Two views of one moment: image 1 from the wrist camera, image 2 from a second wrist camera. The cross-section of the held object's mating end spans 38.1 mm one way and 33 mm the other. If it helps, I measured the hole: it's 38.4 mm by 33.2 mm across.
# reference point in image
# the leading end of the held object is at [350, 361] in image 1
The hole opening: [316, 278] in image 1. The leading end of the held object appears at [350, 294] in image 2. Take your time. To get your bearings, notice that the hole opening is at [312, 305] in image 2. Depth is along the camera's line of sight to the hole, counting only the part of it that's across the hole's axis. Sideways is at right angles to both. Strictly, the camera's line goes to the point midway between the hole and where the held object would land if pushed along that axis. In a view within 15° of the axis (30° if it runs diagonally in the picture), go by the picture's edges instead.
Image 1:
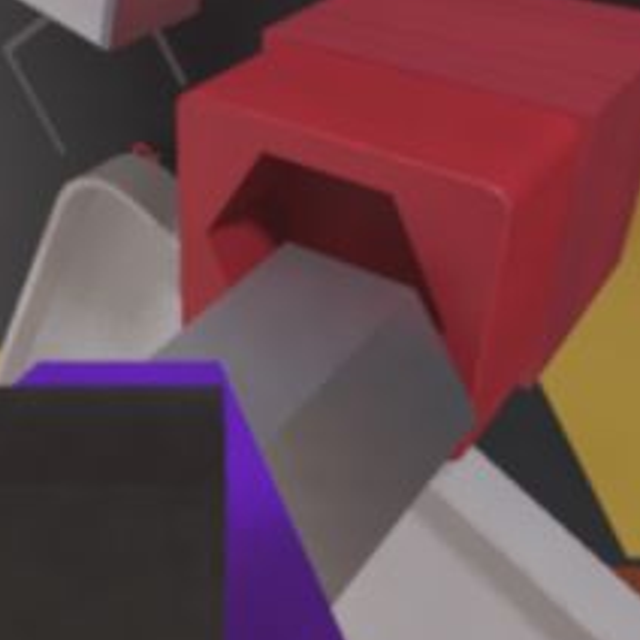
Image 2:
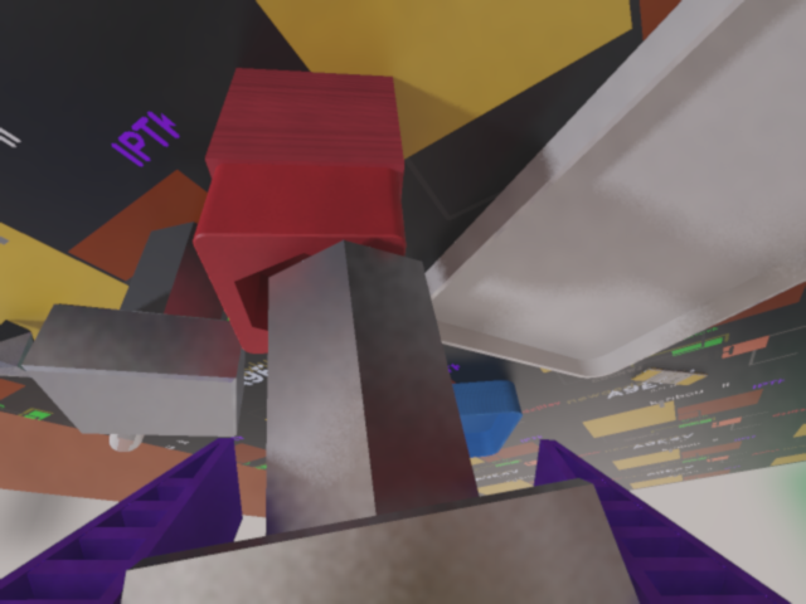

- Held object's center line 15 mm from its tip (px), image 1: [285, 428]
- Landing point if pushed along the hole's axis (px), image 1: [357, 353]
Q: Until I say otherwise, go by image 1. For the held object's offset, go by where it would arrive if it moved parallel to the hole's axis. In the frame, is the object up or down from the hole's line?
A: It's down from the line in the frame.
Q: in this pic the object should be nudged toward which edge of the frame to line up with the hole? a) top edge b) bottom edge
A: a
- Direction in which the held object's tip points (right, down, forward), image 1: [0.64, -0.49, 0.60]
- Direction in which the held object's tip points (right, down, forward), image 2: [-0.17, -0.83, 0.53]
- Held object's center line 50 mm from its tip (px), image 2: [378, 534]
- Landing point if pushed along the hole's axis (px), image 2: [350, 286]
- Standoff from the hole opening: 2.1 mm
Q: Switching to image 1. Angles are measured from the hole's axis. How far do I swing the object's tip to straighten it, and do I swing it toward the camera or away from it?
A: 6°, away from the camera
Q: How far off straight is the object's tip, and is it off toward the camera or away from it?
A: 6°, toward the camera
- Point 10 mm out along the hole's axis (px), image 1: [276, 313]
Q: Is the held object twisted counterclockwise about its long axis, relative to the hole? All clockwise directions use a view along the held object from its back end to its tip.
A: Yes
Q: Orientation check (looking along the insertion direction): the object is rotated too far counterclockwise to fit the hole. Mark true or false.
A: True
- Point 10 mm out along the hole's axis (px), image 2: [310, 339]
